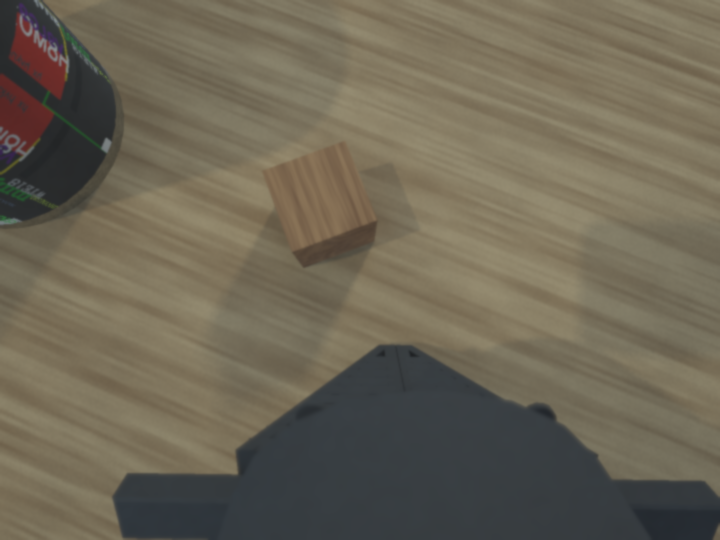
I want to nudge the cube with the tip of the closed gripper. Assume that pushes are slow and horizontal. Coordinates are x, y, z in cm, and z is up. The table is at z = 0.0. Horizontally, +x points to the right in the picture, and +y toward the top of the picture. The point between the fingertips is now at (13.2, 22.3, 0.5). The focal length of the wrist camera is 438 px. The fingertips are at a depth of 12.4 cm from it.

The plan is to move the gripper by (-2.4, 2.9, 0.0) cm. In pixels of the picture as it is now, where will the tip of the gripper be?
(311, 249)

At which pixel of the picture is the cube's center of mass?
(322, 209)

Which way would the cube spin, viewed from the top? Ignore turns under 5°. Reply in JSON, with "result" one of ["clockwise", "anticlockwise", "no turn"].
{"result": "clockwise"}

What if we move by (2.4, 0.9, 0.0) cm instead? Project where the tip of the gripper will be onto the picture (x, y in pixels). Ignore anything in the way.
(478, 319)
